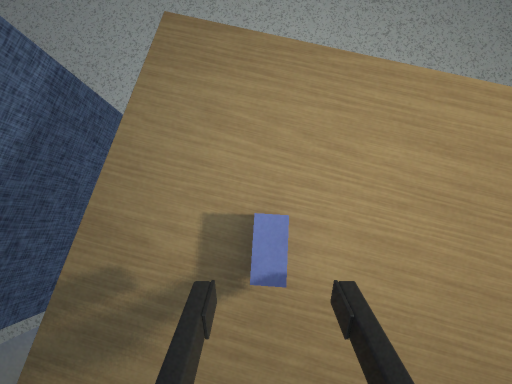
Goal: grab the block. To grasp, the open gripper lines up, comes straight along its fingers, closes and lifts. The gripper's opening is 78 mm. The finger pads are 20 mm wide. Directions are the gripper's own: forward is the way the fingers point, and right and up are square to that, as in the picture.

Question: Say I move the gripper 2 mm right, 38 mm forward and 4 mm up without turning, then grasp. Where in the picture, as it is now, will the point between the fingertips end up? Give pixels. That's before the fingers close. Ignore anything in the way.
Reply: (272, 250)

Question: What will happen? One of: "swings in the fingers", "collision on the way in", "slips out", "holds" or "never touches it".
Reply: holds

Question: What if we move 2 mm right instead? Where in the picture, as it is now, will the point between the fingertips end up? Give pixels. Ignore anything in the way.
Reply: (277, 291)

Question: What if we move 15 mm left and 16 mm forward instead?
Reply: (252, 273)
